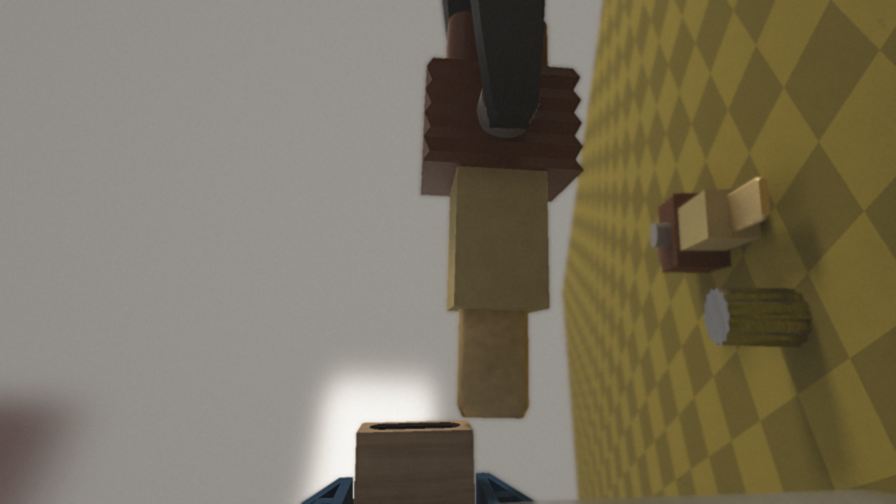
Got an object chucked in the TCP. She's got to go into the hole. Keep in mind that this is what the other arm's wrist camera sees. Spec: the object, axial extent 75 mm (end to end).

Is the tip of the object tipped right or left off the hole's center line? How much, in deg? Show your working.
Tip at x=492, y=417
50 mm back along its center line: x=494, y=148
If it were straight, that would be at x=485, y=147
The difference has a component of 9.7 px right
At about 5.11 px/mm, that's 9.7 / 5.11 = 1.9 mm
Its back end leans asin(1.9 / 50) = 2° that way, so its tip points left
=> Left, 2°
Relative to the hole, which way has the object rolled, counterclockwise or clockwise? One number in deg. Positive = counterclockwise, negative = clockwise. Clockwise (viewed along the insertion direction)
1
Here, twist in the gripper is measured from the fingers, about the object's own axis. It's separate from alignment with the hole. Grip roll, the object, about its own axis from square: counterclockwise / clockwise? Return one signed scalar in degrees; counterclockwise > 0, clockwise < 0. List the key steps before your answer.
Across its tip, its midline runs from x=462, y=416 to x=523, y=417
Square in the fingers, that would run from x=462, y=416 to x=523, y=417
So it's rolled about 0°
=> 0
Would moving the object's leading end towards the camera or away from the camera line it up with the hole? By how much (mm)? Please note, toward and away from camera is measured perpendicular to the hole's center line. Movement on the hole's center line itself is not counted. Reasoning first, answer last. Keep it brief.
Tip at x=492, y=417, hole at x=415, y=425
Gap along the axis ≈ 1.1 mm
Pushed straight in, it lands at x=493, y=423
Its miss has a component of 1.3 px away from the camera
Scale that way ≈ 1.15 px/mm
Offset = 1.3 / 1.15 = 1.1 mm
=> Towards, 1.1 mm
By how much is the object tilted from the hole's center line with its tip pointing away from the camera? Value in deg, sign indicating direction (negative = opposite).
0
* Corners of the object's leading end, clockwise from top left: x=461, y=415, x=521, y=416, x=524, y=418, x=463, y=417
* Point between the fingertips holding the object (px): x=495, y=157
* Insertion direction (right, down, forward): [0.01, 0.98, -0.19]
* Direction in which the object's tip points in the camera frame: [-0.03, 0.98, -0.20]
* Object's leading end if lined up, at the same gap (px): x=415, y=419
